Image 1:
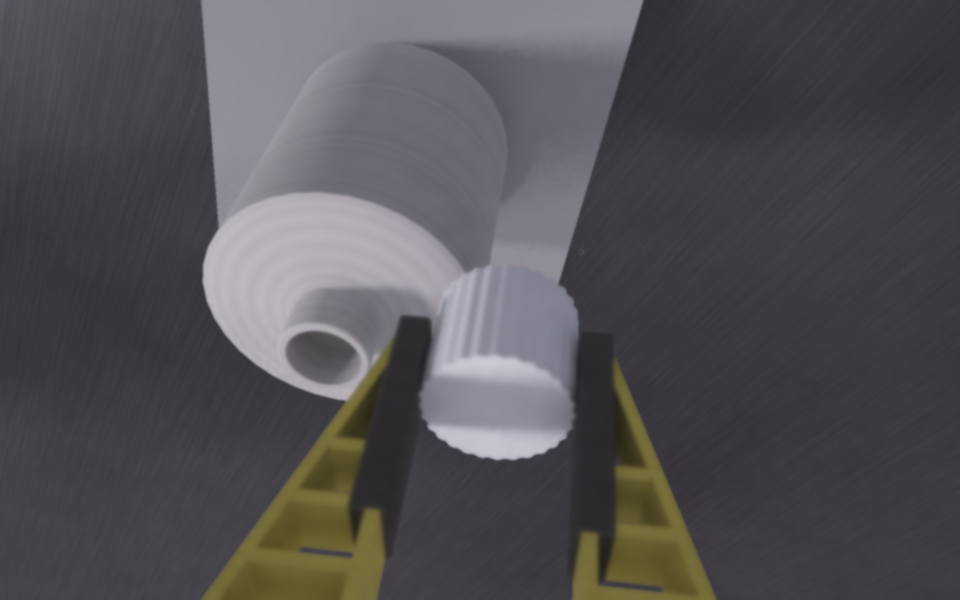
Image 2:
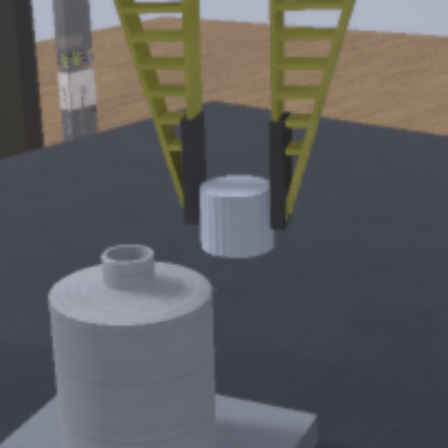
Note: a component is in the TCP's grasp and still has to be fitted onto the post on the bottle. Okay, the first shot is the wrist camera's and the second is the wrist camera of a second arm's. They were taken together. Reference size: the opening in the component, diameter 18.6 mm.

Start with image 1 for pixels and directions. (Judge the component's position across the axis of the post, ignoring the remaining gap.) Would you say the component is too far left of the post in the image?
No

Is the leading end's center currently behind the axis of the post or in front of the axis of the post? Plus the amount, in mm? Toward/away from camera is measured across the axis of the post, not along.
20.9 mm in front
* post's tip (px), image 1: [323, 358]
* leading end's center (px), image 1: [508, 318]
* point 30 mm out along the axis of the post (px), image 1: [273, 497]
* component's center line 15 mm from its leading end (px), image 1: [499, 384]
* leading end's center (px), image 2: [237, 245]
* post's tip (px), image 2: [127, 253]
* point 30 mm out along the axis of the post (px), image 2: [122, 165]
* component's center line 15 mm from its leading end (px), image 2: [236, 201]
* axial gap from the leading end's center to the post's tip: 0.2 mm
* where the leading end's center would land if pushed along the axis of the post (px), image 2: [237, 245]
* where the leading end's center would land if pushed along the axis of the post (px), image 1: [508, 317]
